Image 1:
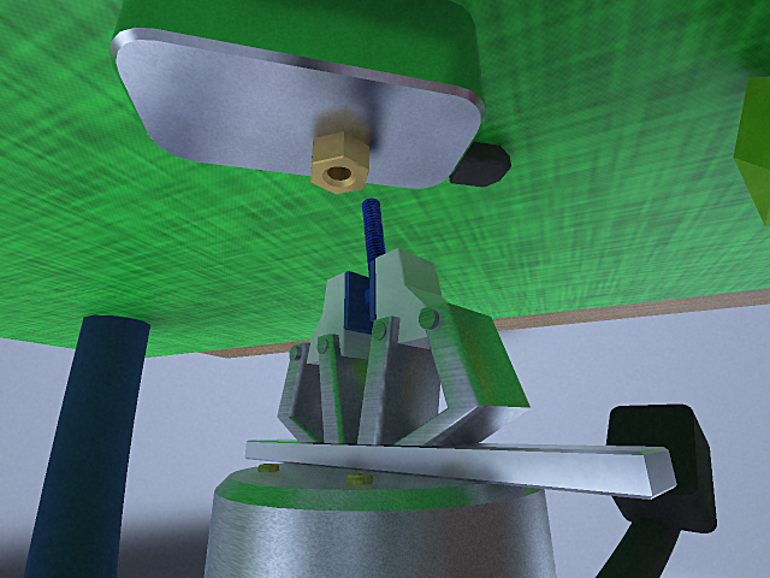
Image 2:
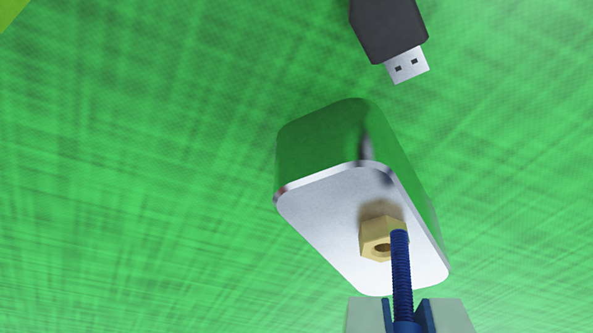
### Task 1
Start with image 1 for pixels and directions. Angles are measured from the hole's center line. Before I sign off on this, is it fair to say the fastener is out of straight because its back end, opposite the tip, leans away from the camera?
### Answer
No

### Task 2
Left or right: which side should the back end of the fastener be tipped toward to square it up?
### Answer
Left

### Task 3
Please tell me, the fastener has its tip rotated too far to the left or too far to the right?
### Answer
Too far to the left.

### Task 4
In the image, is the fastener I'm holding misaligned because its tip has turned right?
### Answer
No

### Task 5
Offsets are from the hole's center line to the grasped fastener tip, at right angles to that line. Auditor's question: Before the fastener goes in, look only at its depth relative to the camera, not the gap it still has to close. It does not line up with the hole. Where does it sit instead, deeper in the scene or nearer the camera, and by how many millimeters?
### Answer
Deeper in the scene, 10.5 mm

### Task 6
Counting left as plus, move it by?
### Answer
9.9 mm

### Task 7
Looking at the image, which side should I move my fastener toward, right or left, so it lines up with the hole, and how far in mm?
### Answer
Left, 9.9 mm
